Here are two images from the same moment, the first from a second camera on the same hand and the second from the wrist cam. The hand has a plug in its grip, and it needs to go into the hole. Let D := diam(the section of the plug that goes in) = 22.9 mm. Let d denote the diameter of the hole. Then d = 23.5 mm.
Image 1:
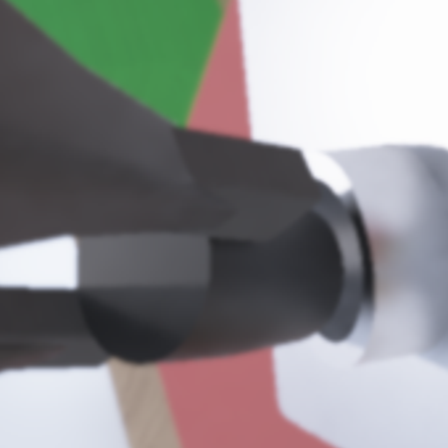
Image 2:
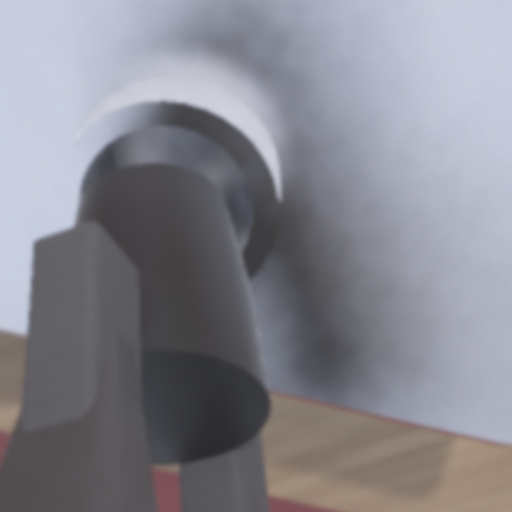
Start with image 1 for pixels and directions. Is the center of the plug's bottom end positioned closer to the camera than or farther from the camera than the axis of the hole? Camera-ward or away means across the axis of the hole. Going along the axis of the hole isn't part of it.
farther
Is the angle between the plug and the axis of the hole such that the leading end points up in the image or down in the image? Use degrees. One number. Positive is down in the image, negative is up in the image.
8
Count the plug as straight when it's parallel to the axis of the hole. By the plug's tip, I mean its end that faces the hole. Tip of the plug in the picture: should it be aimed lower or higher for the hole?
higher
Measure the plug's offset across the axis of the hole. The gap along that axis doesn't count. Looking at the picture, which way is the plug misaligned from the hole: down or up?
Down
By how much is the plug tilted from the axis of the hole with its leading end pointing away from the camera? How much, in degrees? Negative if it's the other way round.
27
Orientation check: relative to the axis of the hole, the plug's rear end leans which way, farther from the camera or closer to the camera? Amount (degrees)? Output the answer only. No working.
closer, 27°
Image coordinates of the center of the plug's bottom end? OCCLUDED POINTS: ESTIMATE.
[288, 273]
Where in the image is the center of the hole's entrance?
[322, 260]
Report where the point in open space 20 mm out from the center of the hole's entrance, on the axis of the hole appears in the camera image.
[186, 281]
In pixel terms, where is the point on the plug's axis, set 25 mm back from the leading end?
[157, 266]
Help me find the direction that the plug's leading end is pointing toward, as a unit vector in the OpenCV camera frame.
[0.73, 0.07, 0.68]
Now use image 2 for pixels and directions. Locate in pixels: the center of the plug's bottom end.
[151, 214]
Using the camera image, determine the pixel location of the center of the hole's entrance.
[164, 210]
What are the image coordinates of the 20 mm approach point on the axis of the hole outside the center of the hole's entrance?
[144, 275]
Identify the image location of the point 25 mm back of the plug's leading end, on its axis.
[158, 386]
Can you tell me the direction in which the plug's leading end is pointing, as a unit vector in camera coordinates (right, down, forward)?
[0.00, -0.71, 0.70]
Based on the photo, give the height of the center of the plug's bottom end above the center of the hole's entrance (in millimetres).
5 mm
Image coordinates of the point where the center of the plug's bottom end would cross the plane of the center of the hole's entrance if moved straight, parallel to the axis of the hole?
[156, 200]
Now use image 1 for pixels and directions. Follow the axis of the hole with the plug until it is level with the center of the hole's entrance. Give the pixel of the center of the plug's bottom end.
[319, 268]
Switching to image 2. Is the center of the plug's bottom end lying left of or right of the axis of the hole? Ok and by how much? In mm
left, 1 mm
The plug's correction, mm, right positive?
1 mm
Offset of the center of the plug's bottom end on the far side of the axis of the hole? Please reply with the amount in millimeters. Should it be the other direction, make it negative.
-1
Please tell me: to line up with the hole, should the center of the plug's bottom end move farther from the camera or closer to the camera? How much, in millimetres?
farther, 1 mm
